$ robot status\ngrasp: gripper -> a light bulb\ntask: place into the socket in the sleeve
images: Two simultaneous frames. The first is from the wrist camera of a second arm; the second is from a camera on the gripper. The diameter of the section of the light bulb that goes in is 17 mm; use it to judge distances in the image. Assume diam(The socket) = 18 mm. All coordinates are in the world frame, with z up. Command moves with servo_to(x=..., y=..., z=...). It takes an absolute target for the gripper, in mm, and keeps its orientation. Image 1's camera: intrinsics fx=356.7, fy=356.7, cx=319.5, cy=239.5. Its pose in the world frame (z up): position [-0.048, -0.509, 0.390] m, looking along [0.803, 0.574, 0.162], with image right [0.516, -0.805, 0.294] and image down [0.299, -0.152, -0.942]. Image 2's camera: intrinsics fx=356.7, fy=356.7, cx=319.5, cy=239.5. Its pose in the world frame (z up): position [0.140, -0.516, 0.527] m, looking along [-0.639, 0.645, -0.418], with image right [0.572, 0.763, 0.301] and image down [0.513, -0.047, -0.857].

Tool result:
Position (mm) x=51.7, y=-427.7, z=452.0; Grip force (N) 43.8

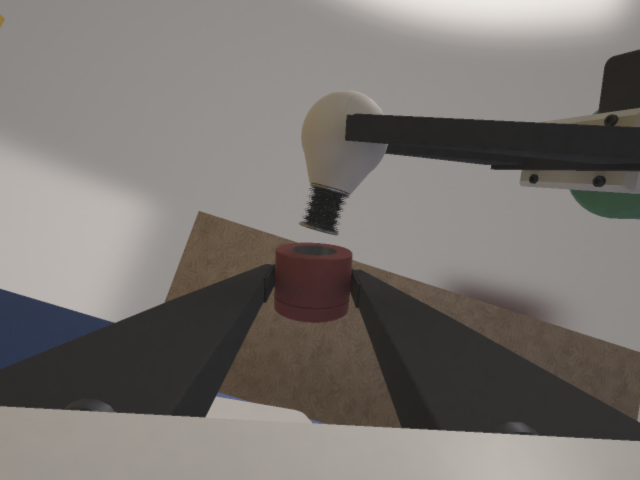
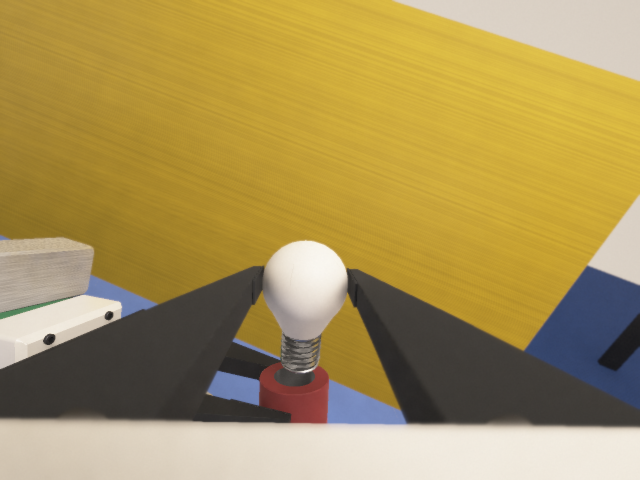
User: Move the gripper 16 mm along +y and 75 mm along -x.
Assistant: servo_to(x=-23.3, y=-411.7, z=452.0)

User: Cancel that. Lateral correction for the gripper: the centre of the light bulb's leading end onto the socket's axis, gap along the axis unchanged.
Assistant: servo_to(x=49.3, y=-428.1, z=450.9)
